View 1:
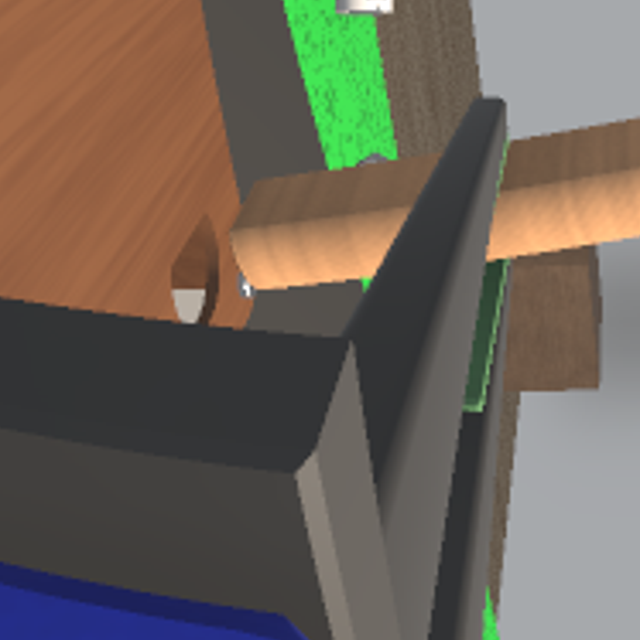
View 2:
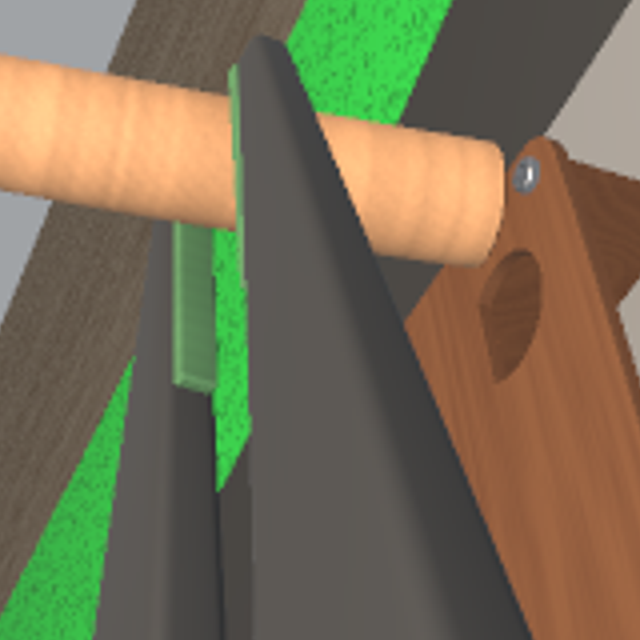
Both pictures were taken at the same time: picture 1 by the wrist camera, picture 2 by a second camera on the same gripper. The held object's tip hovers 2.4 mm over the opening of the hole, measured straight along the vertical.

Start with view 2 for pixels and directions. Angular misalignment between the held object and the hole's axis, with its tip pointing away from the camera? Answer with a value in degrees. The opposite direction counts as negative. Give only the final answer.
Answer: -6
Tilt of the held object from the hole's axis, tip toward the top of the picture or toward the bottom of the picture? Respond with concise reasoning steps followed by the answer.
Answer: Tip at (482, 206)
50 mm back along its center line: (97, 141)
If it were straight, that would be at (114, 95)
The difference has a component of 48.3 px toward the bottom of the picture
At about 8.27 px/mm, that's 48.3 / 8.27 = 5.8 mm
Its back end leans asin(5.8 / 50) = 7° that way, so its tip points toward the top of the picture
=> up
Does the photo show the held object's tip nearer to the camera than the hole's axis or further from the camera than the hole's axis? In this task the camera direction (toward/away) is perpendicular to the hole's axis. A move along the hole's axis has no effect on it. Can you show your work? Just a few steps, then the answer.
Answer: View 2: tip at (482, 206), hole at (505, 316)
View 1: tip at (251, 232), hole at (196, 269)
Let g be the gap along the axis, d the offset away from view 2's camera, and s the offset downward in view 2
s ≈ -12.6 mm
In view 2 it looks 6.5 mm out along the axis: 0.89 g + 0.46 d + 0.02 s = 6.5
In view 1 it looks -5.7 mm across the axis (down is positive): -0.95 d - 0.3 s = -5.7
Solving: g = 2.4 mm, d = 10.0 mm
=> further
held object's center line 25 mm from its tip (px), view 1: (416, 210)
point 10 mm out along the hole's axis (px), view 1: (267, 272)
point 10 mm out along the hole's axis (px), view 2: (434, 297)
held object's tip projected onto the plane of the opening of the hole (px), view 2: (498, 210)
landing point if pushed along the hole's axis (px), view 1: (236, 232)
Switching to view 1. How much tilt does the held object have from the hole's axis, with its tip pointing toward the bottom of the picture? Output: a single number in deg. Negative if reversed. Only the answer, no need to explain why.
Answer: 8
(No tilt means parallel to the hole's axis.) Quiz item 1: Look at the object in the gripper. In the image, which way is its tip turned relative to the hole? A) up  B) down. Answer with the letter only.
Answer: B
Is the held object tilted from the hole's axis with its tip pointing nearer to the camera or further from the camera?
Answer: further
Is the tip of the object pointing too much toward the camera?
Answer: No
